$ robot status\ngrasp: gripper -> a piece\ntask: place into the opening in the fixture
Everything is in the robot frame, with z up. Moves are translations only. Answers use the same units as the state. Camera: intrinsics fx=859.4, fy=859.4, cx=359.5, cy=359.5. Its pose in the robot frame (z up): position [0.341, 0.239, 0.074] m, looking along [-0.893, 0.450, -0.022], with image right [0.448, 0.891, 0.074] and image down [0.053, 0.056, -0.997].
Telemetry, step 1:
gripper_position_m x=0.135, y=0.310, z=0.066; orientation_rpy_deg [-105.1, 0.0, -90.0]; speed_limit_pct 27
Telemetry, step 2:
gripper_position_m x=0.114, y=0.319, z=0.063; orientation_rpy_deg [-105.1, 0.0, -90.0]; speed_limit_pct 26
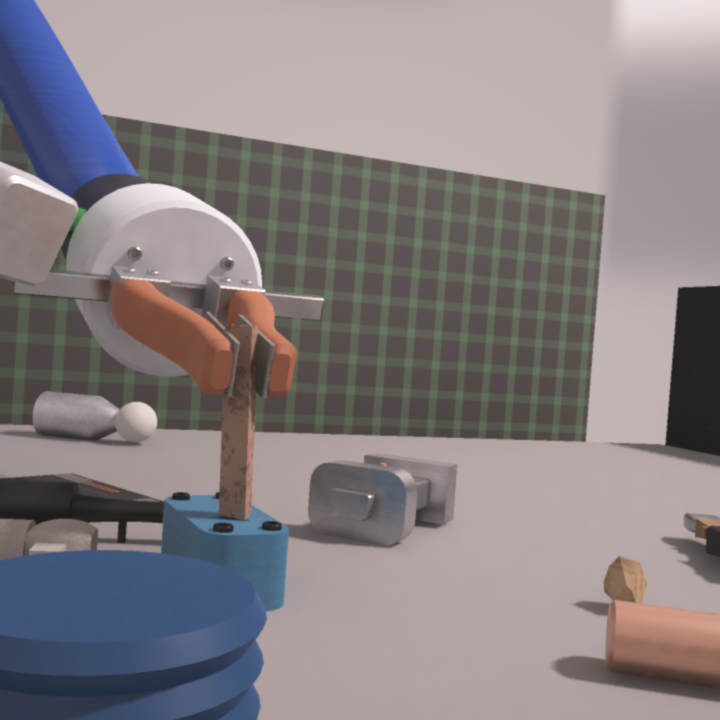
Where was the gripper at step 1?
x=0.135, y=0.310, z=0.066

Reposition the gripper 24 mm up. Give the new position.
x=0.114, y=0.319, z=0.087
